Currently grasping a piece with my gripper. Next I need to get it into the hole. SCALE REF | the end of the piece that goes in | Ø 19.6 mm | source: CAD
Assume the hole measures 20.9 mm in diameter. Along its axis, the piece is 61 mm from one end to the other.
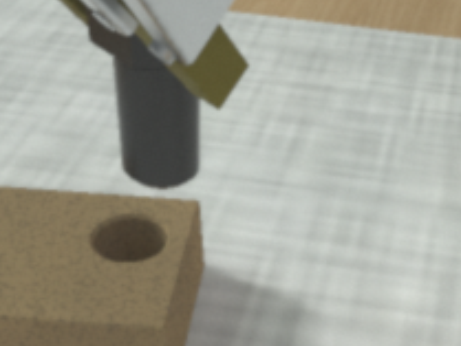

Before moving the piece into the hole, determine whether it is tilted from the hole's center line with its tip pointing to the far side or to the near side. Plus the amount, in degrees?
2.5° to the far side
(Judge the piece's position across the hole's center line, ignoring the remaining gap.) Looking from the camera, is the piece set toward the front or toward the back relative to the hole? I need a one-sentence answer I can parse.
It is set toward the front.
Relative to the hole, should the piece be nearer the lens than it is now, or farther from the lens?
Farther
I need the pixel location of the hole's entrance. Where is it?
(130, 237)
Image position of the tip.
(161, 170)
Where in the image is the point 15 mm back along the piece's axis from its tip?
(159, 115)
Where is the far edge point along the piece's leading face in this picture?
(158, 152)
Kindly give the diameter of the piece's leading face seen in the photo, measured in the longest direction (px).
63
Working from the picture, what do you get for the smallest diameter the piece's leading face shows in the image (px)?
37
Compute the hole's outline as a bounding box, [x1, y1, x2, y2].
[93, 215, 166, 260]
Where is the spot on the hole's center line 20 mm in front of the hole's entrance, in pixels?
(120, 175)
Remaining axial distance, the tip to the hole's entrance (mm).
27 mm
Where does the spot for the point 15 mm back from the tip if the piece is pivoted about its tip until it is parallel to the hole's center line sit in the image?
(154, 114)
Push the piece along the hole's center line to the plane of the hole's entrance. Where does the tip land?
(171, 254)
